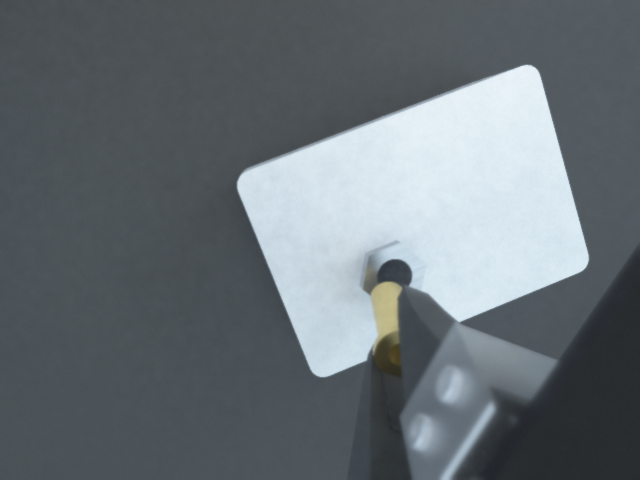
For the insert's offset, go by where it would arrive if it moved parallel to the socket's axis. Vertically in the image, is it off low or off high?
Low
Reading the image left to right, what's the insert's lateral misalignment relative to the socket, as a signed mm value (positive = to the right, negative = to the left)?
-3 mm
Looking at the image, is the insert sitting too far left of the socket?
Yes
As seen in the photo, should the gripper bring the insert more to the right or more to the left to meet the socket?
It should bring it more to the right.
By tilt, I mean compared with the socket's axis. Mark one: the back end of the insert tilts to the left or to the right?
left
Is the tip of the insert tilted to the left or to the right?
The tip is tilted to the right.
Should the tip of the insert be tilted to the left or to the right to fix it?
The tip should be tilted to the left.
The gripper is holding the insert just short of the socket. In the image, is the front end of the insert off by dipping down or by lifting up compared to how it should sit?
up
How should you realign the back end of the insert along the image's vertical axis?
Tilt it up
